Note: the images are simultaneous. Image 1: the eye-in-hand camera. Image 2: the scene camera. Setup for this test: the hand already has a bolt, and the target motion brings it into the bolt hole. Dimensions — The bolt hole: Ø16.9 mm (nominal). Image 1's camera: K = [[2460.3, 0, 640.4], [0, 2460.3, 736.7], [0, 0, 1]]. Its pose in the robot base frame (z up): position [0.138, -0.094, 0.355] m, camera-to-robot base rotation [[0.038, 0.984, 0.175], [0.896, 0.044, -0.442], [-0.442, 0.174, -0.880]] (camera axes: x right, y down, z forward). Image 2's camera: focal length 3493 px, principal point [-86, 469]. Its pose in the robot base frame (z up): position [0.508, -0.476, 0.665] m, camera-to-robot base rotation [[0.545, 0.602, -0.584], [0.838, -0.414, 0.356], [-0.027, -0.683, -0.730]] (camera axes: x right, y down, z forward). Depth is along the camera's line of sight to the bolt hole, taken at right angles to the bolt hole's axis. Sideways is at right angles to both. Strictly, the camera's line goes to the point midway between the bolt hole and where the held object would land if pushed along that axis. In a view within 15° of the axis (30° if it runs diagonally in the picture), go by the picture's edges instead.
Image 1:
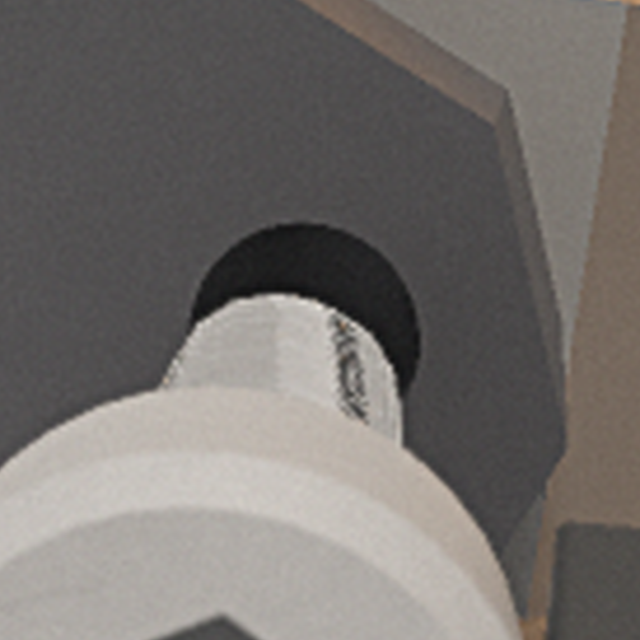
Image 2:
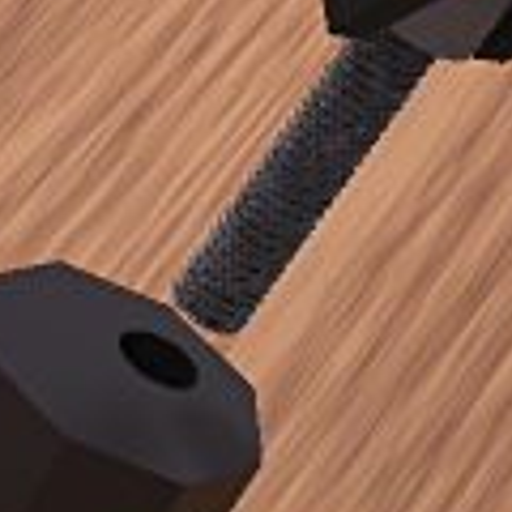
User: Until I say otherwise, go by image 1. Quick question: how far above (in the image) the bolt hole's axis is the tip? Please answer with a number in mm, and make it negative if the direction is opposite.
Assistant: -2.8

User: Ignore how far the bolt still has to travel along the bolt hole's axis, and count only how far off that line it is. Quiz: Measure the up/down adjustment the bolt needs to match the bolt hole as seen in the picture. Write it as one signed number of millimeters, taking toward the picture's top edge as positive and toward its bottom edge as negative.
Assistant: +2.8 mm

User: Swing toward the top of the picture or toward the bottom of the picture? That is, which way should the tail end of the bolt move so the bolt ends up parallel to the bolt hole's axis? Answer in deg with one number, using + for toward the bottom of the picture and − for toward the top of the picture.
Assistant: -1

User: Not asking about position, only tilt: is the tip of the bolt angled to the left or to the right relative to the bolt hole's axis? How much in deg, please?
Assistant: 4 degrees left

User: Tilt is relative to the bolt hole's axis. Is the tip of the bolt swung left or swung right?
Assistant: It's swung left.
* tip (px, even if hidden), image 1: [282, 409]
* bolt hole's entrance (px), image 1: [305, 339]
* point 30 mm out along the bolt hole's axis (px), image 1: [259, 402]
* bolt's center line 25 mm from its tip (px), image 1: [267, 481]
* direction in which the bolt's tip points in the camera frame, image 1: [-0.10, -0.29, 0.95]
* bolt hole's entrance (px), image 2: [159, 359]
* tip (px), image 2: [204, 308]
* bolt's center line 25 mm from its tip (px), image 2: [277, 206]
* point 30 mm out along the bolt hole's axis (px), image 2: [236, 237]
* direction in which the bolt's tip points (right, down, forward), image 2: [-0.49, 0.72, 0.50]
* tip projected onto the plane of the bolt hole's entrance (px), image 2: [165, 369]
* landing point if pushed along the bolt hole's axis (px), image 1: [303, 377]

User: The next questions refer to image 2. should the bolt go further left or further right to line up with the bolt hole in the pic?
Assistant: further left

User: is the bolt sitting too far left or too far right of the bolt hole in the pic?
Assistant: too far right

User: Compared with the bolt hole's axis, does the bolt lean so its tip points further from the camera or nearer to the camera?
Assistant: nearer

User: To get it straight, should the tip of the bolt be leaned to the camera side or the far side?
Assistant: Lean it 3° to the far side.
